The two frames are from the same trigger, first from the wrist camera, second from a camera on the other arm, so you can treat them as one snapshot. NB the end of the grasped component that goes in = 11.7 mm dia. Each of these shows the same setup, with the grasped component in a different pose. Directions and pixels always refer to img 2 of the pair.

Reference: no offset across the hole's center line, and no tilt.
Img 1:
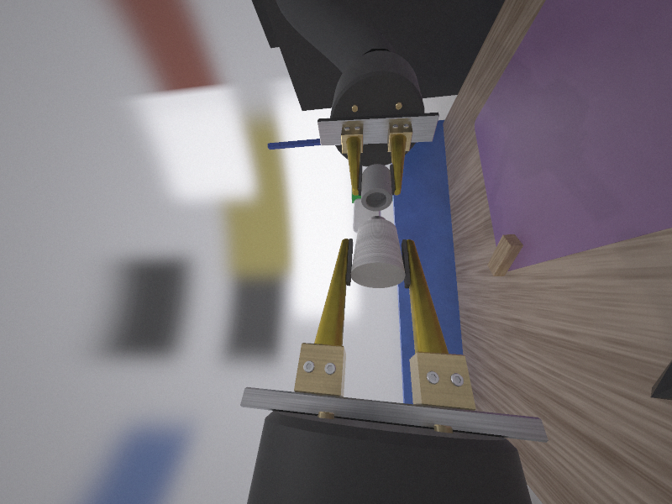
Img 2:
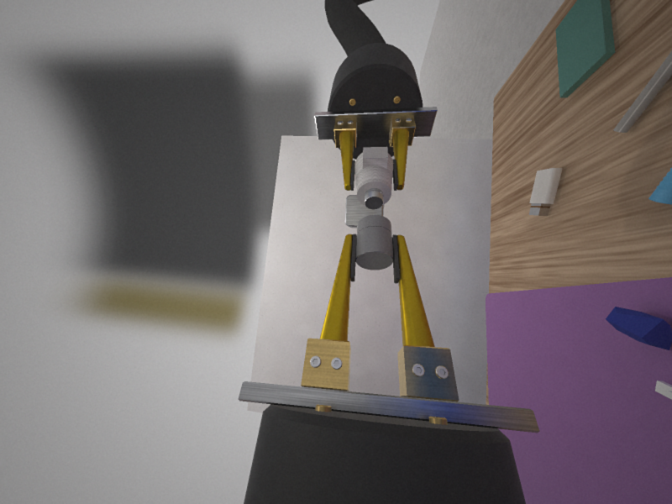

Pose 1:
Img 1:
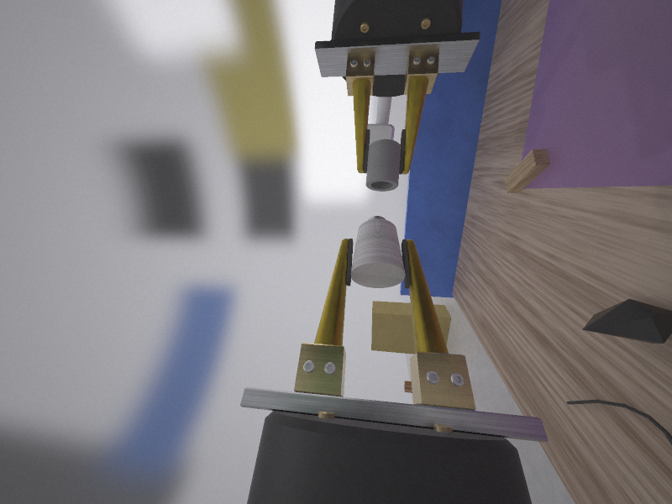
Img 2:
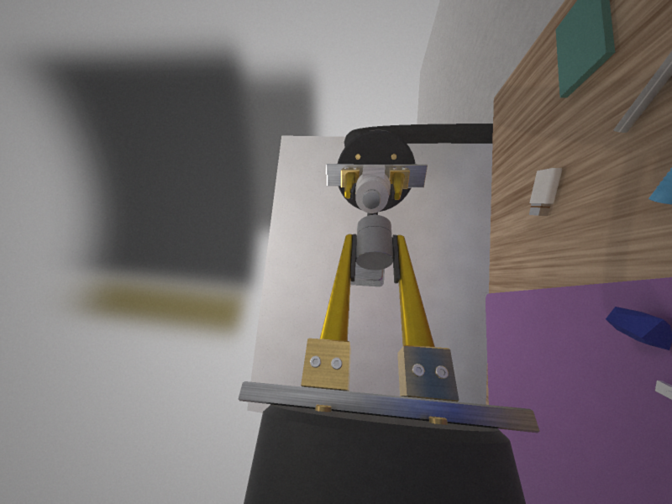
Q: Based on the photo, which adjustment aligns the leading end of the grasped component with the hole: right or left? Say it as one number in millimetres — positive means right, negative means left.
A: 1.5
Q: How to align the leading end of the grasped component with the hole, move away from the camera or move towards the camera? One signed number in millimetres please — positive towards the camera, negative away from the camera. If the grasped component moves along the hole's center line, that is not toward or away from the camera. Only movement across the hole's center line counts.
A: 3.1
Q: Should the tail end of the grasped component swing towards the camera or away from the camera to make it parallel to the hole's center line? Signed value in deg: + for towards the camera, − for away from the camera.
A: 29
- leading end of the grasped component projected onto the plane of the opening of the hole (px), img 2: [371, 229]
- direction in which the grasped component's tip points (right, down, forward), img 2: [-0.17, 0.47, -0.86]

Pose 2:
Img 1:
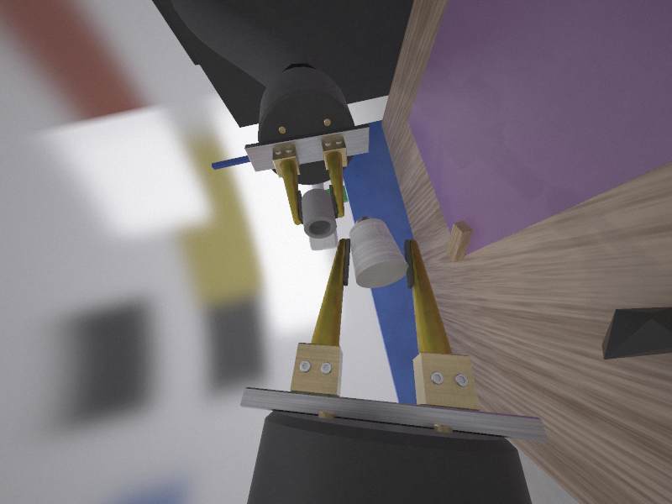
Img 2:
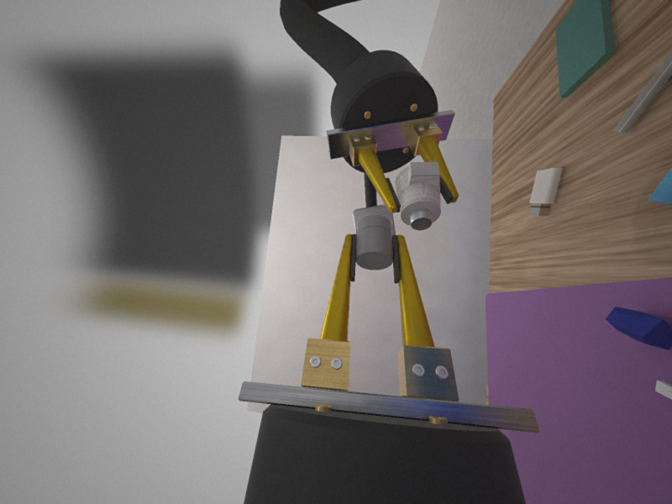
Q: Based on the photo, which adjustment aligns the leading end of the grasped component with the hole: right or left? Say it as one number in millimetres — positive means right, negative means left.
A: -25.8
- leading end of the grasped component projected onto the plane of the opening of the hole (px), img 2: [421, 224]
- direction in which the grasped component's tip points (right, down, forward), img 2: [-0.12, 0.84, -0.53]

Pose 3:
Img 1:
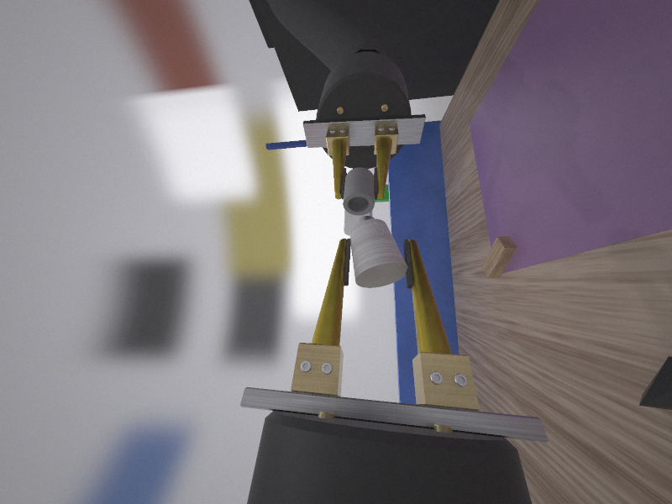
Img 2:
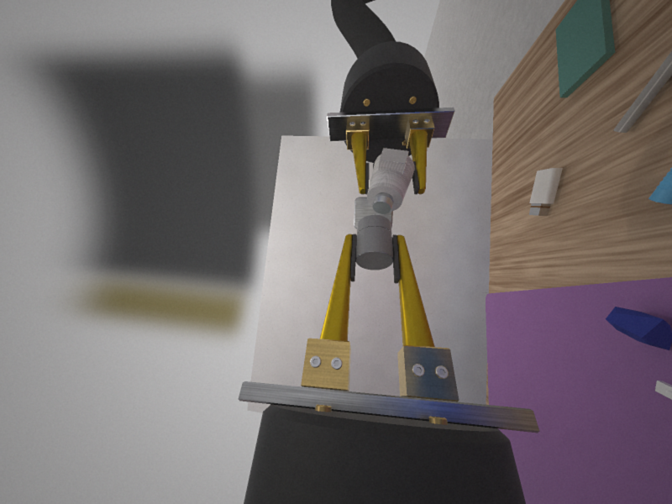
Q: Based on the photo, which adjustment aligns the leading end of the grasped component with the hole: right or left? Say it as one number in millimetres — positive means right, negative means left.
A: -4.6
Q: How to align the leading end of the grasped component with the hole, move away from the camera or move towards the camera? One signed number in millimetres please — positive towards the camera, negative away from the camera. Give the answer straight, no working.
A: -0.7
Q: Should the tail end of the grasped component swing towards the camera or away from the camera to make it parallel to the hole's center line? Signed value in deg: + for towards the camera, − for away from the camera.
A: -1
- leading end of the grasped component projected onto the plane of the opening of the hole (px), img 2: [382, 224]
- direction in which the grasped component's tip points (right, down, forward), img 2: [-0.32, 0.83, -0.45]
